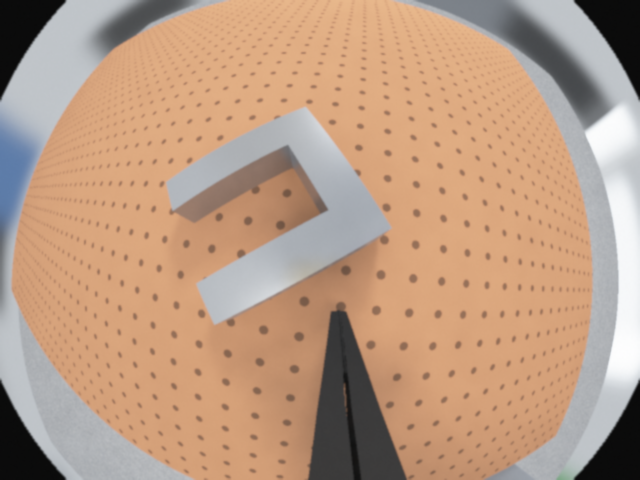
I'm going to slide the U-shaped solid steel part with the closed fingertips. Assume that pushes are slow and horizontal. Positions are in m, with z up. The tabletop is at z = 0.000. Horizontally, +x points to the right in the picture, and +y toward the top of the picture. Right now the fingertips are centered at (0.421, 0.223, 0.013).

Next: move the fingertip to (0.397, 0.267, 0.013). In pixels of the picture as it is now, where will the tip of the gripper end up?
(295, 236)

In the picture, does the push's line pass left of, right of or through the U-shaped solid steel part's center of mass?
Through it

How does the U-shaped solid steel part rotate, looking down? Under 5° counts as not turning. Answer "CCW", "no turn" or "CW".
no turn

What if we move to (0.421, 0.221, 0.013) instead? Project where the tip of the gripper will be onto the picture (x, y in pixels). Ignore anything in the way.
(337, 320)
